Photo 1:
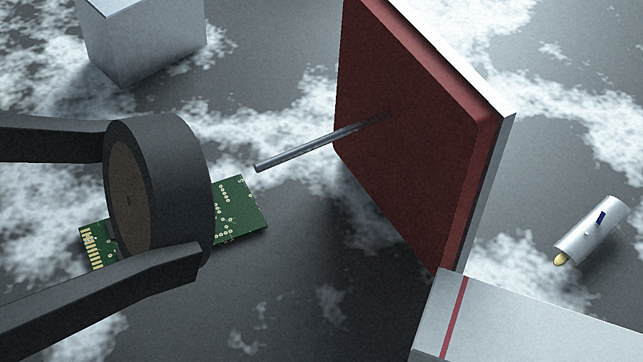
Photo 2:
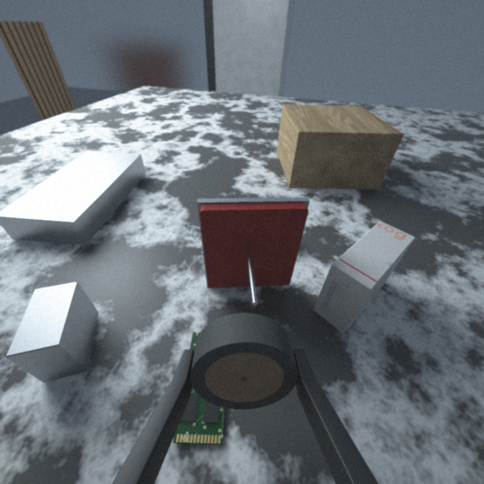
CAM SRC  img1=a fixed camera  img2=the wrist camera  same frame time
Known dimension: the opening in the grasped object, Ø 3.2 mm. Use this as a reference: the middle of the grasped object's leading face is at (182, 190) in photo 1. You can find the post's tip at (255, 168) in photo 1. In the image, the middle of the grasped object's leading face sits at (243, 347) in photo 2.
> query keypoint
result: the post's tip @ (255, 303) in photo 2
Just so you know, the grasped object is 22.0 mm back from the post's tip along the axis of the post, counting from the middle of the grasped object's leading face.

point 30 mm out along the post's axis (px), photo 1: (167, 205)
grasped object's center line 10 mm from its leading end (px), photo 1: (152, 196)
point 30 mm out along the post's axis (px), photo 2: (261, 356)
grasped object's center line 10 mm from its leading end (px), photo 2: (243, 364)
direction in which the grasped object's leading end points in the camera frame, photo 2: [-0.02, -0.46, 0.89]
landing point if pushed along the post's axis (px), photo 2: (240, 310)
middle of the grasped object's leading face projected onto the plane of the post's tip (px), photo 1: (244, 165)

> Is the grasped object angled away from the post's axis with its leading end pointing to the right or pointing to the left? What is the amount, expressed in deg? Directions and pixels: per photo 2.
1 deg right

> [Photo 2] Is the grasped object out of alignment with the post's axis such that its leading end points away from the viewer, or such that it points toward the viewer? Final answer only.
away

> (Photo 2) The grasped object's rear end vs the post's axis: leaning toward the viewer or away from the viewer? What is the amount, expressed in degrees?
15 deg toward

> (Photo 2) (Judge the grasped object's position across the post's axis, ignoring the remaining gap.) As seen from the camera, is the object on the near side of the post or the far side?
far

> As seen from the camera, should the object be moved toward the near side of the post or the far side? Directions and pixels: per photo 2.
near
